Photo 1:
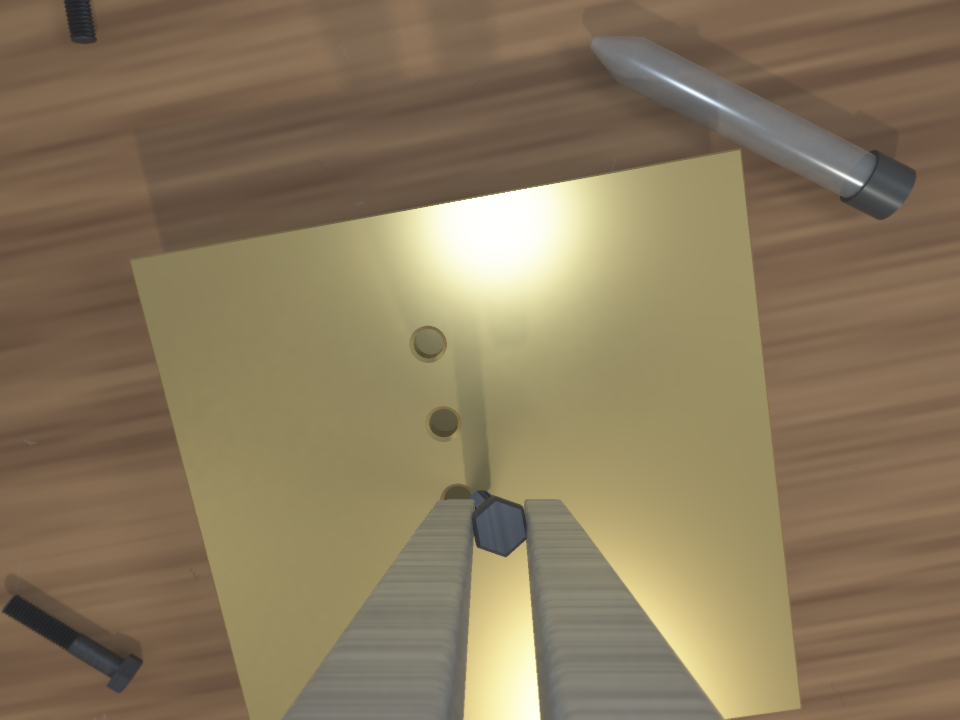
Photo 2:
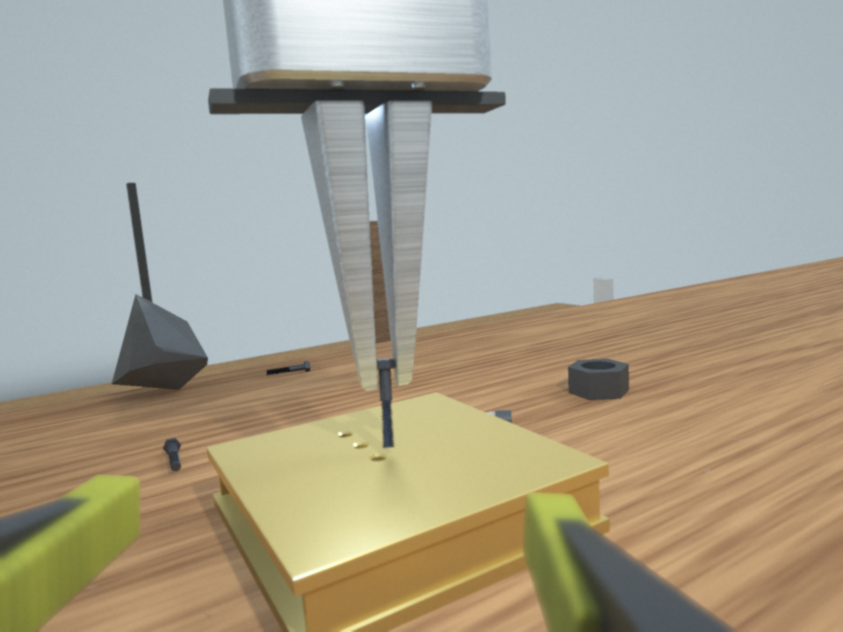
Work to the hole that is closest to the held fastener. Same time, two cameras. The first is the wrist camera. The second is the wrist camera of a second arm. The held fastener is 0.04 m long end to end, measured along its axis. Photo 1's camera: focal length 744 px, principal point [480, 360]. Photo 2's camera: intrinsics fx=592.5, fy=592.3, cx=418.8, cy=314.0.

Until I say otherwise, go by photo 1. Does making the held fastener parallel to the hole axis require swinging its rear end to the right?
No

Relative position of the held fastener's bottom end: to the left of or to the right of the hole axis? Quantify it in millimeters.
Right, 5.4 mm

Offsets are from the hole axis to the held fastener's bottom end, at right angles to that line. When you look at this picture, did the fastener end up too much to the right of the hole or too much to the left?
right

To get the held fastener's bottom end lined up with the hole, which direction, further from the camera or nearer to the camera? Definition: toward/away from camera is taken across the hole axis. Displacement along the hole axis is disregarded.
Further

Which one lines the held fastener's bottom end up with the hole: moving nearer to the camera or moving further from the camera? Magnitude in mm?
Further, 1.4 mm

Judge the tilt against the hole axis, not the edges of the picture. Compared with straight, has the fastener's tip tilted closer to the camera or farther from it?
Farther from the camera.

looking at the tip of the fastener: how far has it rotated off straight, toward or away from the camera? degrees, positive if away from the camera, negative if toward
+16°
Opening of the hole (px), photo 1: [458, 500]
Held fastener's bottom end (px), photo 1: [481, 502]
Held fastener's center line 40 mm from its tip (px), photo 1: [500, 527]
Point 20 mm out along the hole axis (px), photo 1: [453, 536]
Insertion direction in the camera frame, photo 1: [0.02, -0.19, 0.98]
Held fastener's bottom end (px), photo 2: [388, 447]
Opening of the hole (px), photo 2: [378, 457]
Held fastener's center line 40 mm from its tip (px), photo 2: [384, 359]
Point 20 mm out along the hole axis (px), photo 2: [374, 415]
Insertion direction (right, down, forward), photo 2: [0.07, 0.98, 0.16]
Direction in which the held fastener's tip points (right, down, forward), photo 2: [0.06, 0.99, -0.13]
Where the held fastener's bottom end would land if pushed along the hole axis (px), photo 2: [389, 454]
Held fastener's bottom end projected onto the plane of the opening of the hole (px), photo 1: [481, 497]

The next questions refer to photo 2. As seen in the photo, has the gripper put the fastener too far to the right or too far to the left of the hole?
It has put it too far to the right.

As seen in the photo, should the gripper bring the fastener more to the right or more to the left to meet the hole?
It should bring it more to the left.
